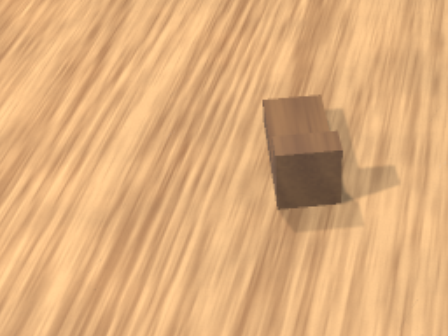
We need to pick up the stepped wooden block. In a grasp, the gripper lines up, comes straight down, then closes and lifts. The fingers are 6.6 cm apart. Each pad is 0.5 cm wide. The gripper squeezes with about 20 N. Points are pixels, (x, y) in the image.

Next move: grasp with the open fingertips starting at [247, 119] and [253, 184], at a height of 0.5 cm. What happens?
The fingers miss it, and close on air.
